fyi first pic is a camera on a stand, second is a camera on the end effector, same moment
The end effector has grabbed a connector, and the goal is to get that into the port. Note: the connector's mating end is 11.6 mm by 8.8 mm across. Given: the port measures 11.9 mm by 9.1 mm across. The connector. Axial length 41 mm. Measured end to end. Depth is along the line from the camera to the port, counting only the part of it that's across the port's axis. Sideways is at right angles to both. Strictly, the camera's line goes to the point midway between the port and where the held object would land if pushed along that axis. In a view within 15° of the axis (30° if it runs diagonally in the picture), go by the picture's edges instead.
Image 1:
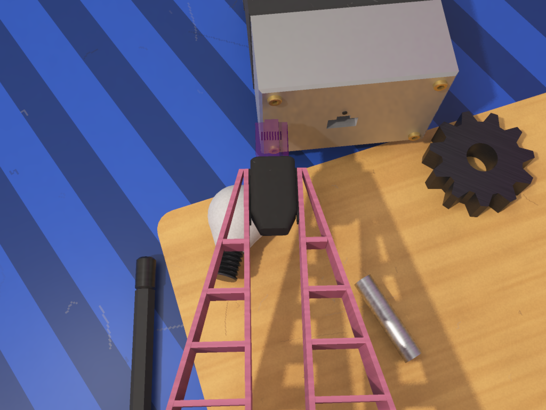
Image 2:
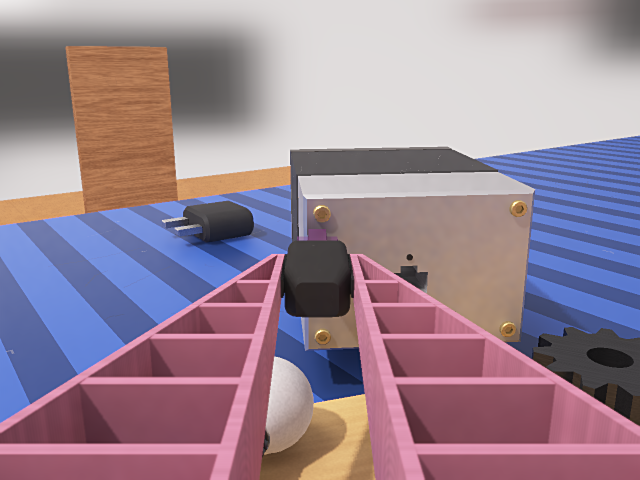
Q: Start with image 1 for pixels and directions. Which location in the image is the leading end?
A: [271, 126]

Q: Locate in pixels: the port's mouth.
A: [342, 123]

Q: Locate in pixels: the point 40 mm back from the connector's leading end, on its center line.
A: [274, 230]

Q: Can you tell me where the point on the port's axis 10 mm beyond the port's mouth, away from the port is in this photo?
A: [345, 145]

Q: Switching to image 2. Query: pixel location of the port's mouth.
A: [408, 283]

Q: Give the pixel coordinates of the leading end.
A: [317, 247]

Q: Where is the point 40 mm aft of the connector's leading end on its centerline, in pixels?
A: [317, 299]

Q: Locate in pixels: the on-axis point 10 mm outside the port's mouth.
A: [416, 295]

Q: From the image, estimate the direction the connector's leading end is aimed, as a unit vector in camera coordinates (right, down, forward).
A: [0.00, -0.27, 0.96]

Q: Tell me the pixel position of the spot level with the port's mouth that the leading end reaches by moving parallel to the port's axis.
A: [315, 241]

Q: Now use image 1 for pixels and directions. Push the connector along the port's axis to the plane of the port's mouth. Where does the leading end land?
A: [269, 111]

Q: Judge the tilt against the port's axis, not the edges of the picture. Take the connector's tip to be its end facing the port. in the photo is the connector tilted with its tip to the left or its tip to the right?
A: right

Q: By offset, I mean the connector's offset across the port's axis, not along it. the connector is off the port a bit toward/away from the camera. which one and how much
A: toward, 17.9 mm

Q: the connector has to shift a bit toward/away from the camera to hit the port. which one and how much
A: away, 17.9 mm

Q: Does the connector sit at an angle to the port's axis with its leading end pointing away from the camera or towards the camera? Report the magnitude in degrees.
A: Away, 1°

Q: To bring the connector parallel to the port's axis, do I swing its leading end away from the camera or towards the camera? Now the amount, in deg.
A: Towards, 1°

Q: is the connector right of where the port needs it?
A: no

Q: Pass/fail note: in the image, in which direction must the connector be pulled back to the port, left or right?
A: Right

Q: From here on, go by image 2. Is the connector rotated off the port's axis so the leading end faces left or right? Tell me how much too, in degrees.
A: Right, 4°

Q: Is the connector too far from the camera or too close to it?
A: Too close to the camera, by 25.1 mm.
